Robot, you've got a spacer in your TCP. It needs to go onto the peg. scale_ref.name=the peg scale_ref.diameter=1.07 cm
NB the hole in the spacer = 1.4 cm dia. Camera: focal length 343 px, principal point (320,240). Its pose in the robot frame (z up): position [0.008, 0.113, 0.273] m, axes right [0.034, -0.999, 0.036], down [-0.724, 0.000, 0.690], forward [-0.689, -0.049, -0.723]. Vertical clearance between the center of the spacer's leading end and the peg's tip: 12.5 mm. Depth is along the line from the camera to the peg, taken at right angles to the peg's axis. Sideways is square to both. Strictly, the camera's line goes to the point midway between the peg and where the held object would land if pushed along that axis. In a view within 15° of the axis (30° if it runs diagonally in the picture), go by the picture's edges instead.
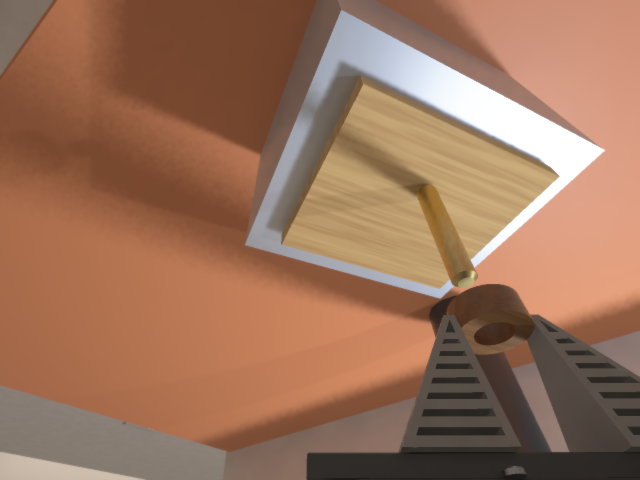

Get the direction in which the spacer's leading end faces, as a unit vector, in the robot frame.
[-0.06, -0.04, -1.00]

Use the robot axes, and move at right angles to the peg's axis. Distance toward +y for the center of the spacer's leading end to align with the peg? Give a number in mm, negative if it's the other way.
+1

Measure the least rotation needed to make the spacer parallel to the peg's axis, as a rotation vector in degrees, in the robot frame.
[2, -3, 0]

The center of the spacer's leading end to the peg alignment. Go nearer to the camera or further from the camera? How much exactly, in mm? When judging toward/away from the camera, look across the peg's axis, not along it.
0 mm

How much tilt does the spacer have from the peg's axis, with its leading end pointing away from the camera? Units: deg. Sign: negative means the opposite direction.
+4

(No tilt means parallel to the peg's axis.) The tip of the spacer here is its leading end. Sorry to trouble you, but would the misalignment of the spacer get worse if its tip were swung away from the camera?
Yes

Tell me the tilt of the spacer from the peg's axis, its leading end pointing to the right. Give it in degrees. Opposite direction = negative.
0

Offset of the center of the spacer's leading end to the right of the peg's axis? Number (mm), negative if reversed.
+2
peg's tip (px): (466,282)
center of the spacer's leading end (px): (482,306)
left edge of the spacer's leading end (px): (448,317)
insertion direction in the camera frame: [-0.04, -0.69, 0.72]
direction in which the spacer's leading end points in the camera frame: [0.00, -0.65, 0.76]
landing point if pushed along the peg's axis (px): (470,281)
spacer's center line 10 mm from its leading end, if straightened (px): (492,330)
